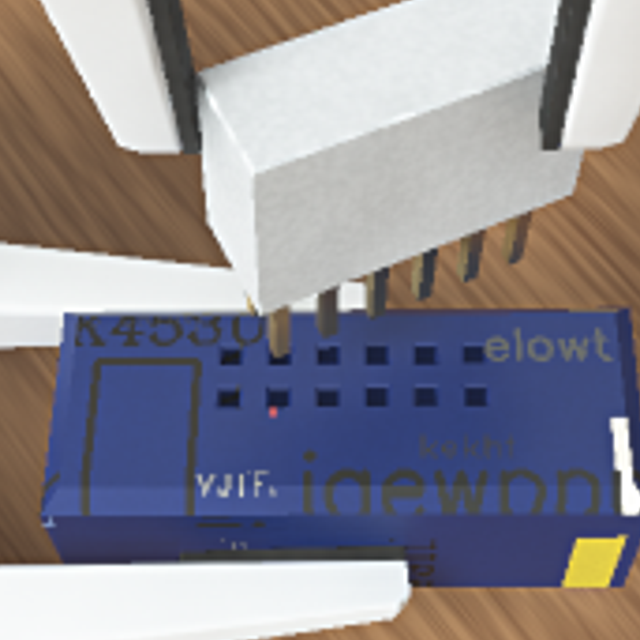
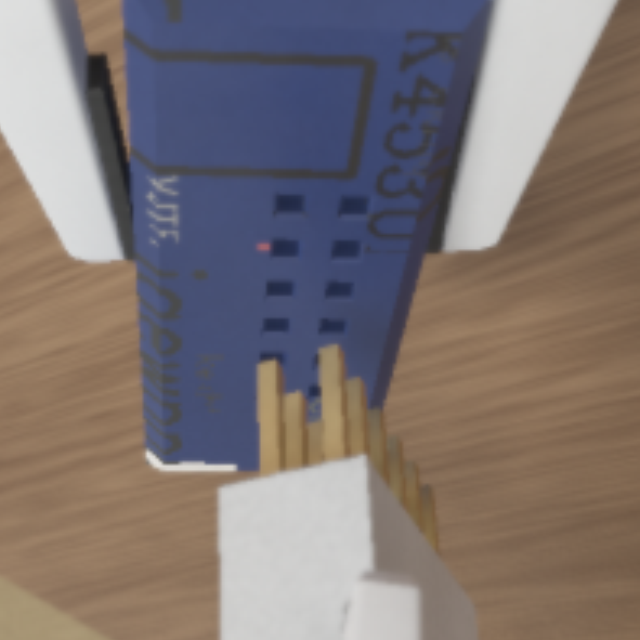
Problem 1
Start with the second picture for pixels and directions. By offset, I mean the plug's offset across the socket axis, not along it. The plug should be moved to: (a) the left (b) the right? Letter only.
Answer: a

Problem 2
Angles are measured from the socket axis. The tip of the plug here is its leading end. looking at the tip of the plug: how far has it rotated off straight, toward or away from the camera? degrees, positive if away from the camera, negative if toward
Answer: -2.5°

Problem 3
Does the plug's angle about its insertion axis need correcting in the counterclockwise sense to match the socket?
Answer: No.

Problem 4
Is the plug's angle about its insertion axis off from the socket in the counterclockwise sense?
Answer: Yes.

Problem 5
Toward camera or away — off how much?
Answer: 4 mm away from the camera.

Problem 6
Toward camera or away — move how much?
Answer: 4 mm toward the camera.

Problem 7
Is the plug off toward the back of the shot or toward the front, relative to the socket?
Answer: Toward the back

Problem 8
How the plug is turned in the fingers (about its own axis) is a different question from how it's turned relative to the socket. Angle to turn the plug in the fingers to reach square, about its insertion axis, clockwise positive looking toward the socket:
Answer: +26.5°

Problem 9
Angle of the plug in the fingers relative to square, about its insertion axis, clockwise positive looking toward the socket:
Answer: -26.5°

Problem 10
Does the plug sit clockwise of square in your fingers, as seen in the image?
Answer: No
